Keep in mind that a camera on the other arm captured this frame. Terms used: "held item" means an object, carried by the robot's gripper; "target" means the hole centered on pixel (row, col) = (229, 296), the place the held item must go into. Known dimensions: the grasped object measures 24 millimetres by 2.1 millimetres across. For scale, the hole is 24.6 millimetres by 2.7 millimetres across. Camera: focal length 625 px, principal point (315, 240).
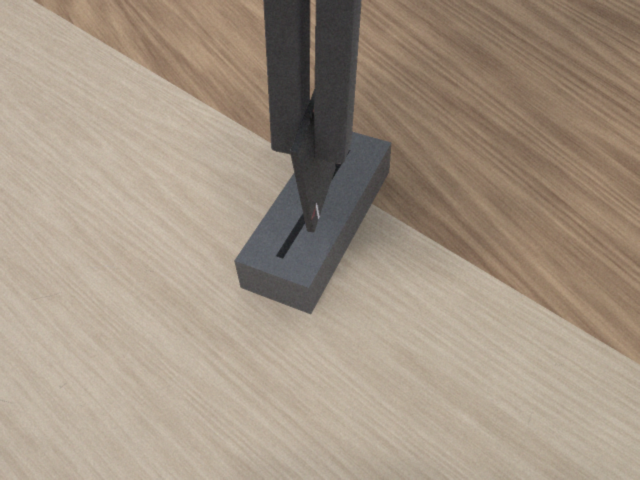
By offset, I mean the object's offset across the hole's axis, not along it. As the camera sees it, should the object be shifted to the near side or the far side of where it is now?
the far side

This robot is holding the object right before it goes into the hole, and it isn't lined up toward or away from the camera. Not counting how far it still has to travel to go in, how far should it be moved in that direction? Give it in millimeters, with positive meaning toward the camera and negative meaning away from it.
-8 mm

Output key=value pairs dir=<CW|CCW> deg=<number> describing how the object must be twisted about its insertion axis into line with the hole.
dir=CW deg=10

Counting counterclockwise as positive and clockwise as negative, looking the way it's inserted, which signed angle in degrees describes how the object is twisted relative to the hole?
10°

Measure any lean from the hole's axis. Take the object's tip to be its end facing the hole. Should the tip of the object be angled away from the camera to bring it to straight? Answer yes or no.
no

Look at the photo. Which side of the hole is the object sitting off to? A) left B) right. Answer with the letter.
B

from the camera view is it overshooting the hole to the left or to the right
to the right

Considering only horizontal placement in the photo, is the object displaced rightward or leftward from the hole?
It's displaced rightward.

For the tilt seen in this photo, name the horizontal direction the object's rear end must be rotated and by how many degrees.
Right, 5°
